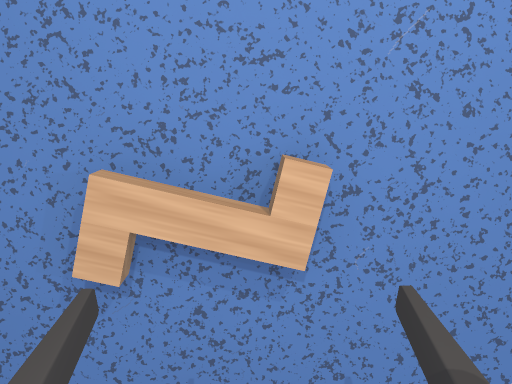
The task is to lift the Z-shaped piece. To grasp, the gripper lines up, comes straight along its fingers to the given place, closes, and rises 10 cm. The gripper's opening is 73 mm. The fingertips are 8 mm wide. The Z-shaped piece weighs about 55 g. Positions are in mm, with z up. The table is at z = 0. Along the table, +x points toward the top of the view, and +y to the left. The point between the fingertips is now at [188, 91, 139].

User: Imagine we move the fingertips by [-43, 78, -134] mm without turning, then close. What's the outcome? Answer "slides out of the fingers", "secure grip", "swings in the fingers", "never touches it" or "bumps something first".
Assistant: secure grip
